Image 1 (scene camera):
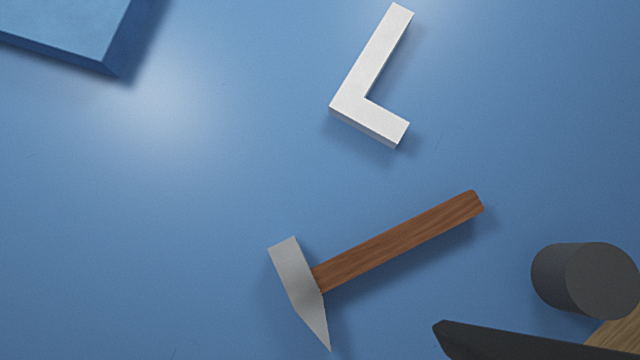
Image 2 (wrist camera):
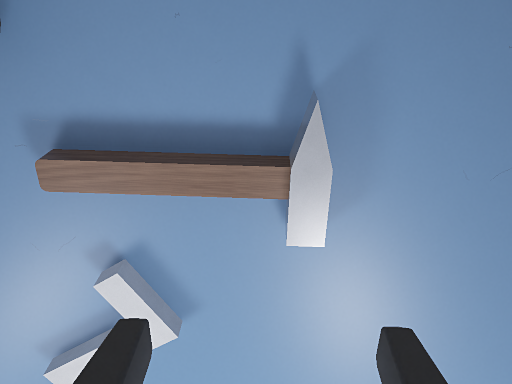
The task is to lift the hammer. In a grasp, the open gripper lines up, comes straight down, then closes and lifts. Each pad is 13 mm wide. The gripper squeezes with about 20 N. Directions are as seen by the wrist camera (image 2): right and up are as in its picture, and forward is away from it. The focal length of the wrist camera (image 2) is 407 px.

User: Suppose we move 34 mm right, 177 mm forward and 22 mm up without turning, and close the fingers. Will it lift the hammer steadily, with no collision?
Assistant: Yes.

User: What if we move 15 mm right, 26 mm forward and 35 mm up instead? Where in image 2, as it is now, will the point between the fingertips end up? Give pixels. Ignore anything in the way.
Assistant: (311, 194)

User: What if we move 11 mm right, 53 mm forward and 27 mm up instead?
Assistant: (290, 214)

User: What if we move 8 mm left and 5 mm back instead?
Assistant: (229, 346)
